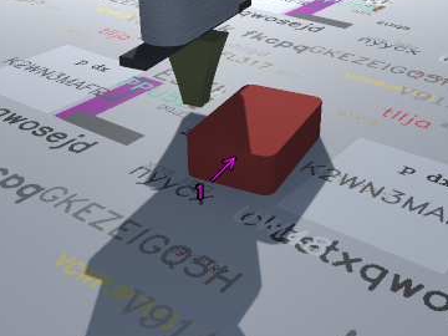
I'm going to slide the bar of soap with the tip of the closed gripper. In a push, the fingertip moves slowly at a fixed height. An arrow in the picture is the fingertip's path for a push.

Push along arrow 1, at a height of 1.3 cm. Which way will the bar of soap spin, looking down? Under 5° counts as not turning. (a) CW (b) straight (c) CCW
b
